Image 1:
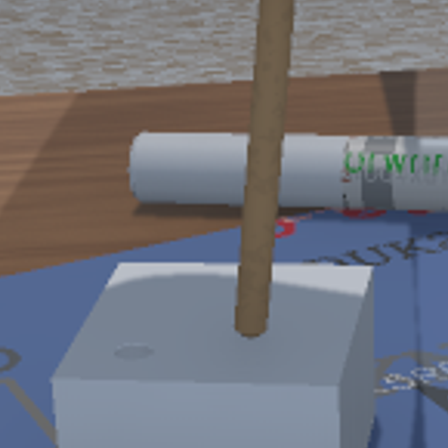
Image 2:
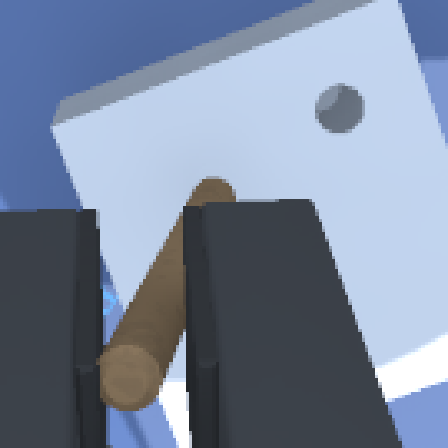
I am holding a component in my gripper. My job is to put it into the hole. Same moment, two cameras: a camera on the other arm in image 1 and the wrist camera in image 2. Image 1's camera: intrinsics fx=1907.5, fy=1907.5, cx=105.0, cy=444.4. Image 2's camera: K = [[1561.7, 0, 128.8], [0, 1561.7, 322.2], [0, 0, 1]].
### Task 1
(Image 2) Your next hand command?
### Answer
Swing the component's rear end 8° to the right, pivoting on its tip. Move the component 13 mm to the right and 9 mm toward the top of the picture. Then guide it straight in.
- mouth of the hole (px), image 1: (133, 351)
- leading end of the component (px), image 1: (250, 332)
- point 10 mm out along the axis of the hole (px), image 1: (128, 281)
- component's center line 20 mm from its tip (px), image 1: (261, 192)
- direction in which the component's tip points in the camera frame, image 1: [-0.03, 0.85, 0.52]
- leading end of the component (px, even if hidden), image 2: (214, 196)
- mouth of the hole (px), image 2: (340, 109)
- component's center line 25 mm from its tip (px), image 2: (190, 246)
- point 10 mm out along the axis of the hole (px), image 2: (353, 122)
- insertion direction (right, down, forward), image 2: [0.00, -0.26, 0.97]
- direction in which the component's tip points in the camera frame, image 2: [0.14, -0.25, 0.96]
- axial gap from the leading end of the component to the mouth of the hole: 1 mm
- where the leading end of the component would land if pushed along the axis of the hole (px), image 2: (213, 194)
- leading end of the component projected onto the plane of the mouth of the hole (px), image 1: (250, 342)

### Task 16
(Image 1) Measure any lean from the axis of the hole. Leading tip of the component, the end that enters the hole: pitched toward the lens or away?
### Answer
Away

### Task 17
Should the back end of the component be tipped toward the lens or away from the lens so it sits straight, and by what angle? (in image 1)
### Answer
Away from the lens, 4°
